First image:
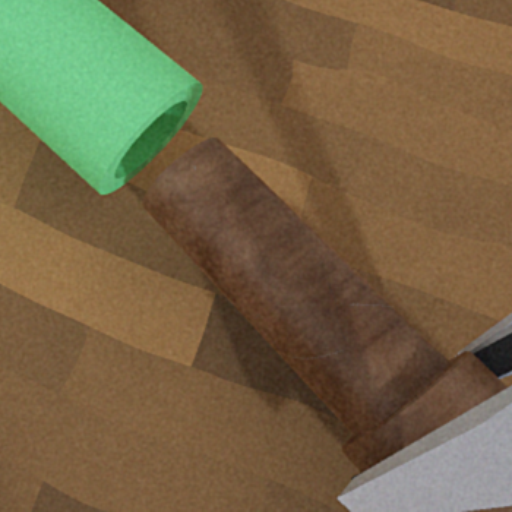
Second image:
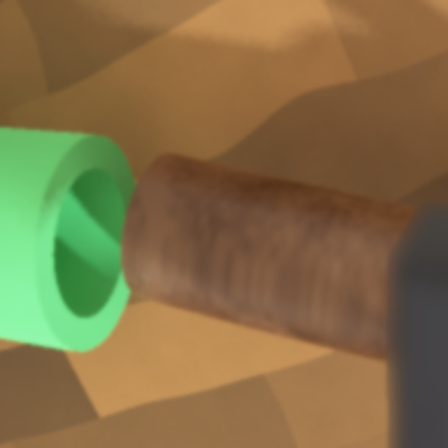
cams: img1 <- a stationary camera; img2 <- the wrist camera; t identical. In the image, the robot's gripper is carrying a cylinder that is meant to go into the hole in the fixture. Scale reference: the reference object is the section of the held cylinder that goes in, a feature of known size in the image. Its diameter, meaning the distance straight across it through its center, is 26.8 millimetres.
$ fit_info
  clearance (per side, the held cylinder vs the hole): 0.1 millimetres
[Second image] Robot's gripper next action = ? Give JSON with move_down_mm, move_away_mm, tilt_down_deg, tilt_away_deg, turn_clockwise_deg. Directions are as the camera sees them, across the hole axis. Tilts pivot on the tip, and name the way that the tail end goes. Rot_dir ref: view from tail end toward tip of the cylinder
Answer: {"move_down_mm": 4.5, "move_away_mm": -4.8, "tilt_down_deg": -7, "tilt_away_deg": 0, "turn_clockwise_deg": 0}
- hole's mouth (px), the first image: (150, 140)
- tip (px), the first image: (181, 173)
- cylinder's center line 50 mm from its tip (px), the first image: (325, 320)
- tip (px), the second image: (157, 225)
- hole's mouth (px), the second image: (91, 243)
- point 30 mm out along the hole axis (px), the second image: (243, 261)
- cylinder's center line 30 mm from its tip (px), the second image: (309, 263)
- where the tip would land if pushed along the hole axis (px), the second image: (106, 220)
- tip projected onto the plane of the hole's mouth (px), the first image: (151, 147)

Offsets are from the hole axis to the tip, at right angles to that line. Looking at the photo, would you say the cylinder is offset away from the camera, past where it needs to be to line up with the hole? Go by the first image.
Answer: Yes
